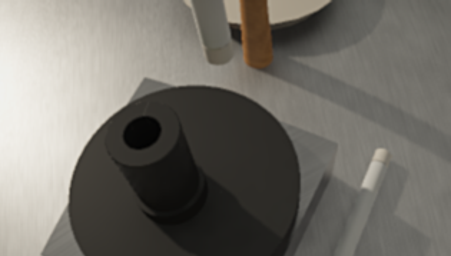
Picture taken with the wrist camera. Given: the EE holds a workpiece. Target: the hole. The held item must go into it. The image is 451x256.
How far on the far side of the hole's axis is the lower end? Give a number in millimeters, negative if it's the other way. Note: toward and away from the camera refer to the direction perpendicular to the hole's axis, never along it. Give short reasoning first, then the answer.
Lower end at (220, 56), hole at (141, 132)
Gap along the axis ≈ 21.5 mm
Pushed straight in, it lands at (227, 94)
Its miss has a component of 9.0 px away from the camera
Scale that way ≈ 2.3 px/mm
Offset = 9.0 / 2.3 = 3.9 mm
=> 3.9

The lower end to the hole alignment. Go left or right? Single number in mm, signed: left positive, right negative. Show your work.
Lower end at (220, 56), hole at (141, 132)
Gap along the axis ≈ 21.5 mm
Pushed straight in, it lands at (227, 94)
Its miss has a component of 93.4 px right
Scale that way ≈ 2.91 px/mm
Offset = 93.4 / 2.91 = 32.1 mm
=> 32.1

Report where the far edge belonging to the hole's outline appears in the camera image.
(137, 117)

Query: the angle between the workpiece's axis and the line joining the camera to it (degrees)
41°

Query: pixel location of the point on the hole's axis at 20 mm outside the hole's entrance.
(125, 101)
